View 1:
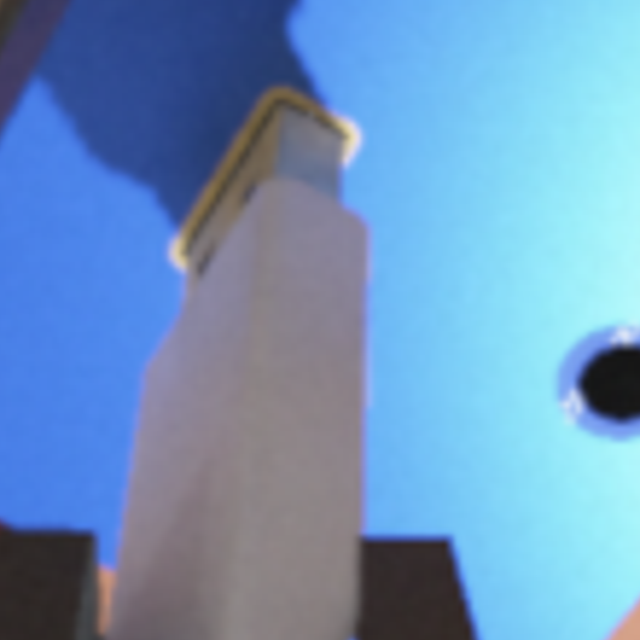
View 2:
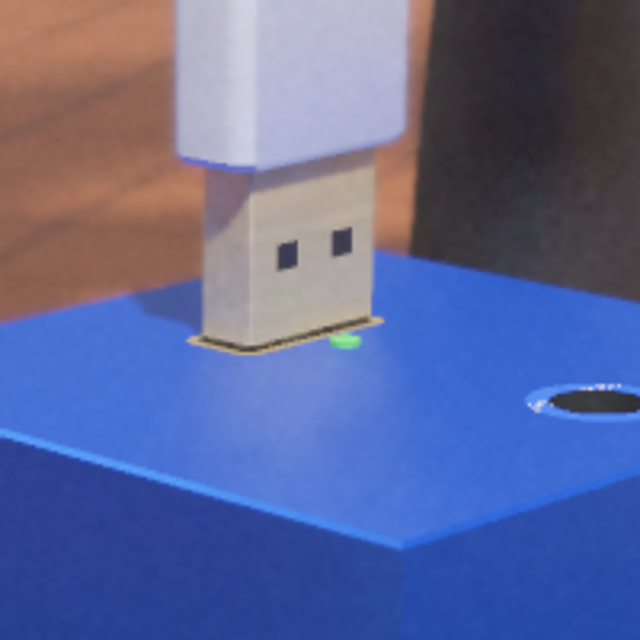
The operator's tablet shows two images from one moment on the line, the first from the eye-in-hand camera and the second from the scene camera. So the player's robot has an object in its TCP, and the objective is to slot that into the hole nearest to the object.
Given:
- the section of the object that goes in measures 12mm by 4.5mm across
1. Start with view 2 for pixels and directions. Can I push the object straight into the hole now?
Yes. It's lined up and straight, so push it straight in.
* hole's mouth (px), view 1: [263, 195]
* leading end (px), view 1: [265, 196]
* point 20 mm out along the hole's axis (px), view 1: [248, 374]
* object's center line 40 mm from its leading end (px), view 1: [228, 607]
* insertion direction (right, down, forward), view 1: [0.01, -0.62, 0.79]
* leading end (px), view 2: [288, 327]
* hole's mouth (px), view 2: [286, 331]
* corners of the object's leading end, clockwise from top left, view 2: [201, 338], [324, 306], [373, 317], [250, 350]
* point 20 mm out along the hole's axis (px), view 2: [292, 29]
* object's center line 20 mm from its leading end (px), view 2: [292, 26]
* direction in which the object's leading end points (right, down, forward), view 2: [0.03, 0.93, 0.37]
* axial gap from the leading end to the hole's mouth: 0.0002 m
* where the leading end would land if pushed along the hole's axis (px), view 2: [288, 330]
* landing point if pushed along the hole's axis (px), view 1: [265, 195]

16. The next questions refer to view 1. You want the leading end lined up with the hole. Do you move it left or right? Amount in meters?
left, 0.0001 m
